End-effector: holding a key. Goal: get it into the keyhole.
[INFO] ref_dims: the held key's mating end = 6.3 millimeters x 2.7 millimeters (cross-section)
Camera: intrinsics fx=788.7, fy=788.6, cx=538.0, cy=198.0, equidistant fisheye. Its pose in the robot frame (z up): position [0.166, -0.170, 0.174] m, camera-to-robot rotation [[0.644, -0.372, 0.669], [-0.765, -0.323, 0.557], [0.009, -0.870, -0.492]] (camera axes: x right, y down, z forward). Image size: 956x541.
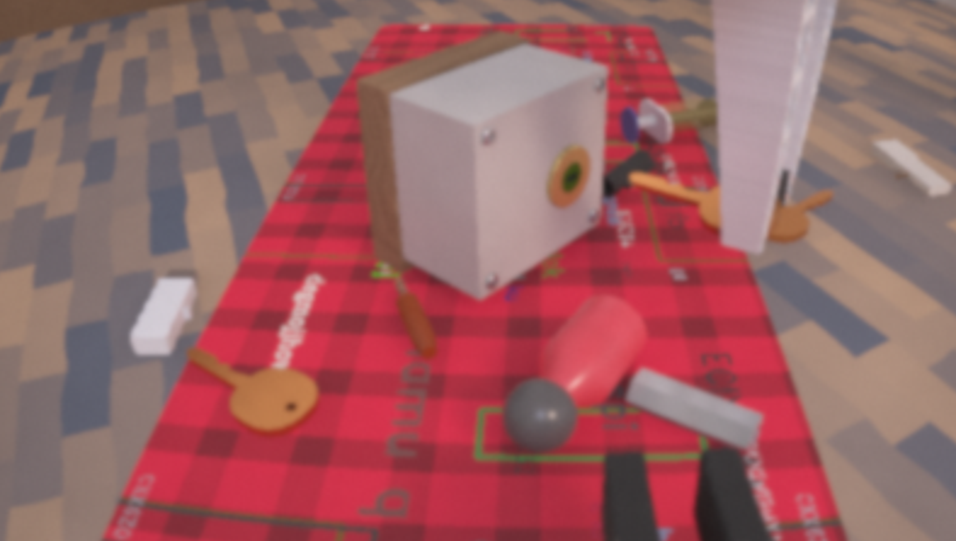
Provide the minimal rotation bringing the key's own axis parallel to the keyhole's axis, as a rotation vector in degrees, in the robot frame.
[2, 0, -3]
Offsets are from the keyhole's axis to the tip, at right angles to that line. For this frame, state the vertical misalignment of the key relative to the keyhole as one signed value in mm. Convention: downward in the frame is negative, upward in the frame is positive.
+8 mm
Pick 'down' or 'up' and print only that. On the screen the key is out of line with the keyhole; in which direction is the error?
up
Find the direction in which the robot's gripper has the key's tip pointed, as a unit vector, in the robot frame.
[-0.06, 1.00, -0.04]
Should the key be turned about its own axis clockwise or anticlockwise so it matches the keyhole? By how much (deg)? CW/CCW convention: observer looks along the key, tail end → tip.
Can't tell exactly from this view: somewhere between 44.0 deg clockwise and 18.0 deg anticlockwise. I'd look again from closer, or from another side.
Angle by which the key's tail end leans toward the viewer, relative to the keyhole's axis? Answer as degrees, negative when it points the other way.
-1.7
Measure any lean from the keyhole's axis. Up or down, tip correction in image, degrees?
Up 3.5°
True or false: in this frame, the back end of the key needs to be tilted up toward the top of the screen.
False
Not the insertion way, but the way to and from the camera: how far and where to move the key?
5 mm closer to the camera
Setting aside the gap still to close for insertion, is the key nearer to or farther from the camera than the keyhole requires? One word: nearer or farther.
farther
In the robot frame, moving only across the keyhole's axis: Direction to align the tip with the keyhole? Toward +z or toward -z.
-z
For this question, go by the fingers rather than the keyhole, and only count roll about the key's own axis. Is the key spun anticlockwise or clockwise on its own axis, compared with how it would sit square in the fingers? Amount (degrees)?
Unclear from this view: probably between 42.0 deg clockwise and 20.0 deg anticlockwise. A closer look or another angle would help.
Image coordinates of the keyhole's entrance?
(571, 177)
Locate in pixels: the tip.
(631, 178)
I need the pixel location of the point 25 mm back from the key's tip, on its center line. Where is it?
(692, 196)
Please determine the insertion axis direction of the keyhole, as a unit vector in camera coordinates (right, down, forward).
[-0.77, -0.32, 0.56]
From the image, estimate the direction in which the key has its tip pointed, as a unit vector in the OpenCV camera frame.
[-0.80, -0.27, 0.53]
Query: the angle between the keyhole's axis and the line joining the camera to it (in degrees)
57.8
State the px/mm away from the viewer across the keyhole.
1.4
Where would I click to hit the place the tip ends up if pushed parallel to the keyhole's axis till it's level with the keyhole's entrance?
(586, 161)
